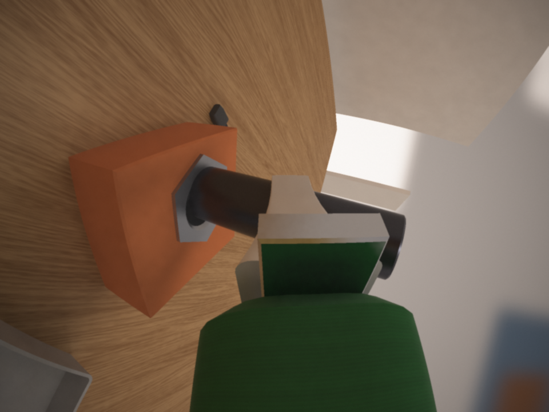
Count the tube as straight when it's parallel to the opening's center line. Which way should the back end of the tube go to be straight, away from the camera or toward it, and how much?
Away from the camera, 3 degrees.
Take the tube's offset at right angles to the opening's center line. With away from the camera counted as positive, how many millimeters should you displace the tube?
1.7 mm
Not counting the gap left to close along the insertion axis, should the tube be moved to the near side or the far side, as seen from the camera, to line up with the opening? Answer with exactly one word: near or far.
far
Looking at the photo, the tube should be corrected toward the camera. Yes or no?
No
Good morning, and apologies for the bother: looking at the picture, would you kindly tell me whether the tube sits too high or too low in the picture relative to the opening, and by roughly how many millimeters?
Too high, by 5.1 mm
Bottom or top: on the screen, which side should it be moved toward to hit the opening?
bottom
